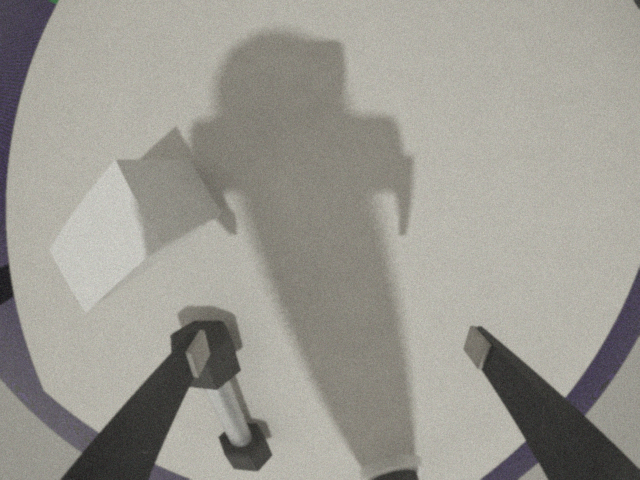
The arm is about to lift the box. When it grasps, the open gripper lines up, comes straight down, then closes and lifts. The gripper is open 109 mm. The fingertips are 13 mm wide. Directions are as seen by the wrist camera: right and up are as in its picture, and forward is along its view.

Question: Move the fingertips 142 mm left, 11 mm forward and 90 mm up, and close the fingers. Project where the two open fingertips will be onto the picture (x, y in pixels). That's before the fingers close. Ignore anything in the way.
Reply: [45, 169] and [159, 142]

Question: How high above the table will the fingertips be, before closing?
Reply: 59 mm

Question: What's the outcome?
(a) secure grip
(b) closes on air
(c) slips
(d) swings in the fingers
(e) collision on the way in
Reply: b
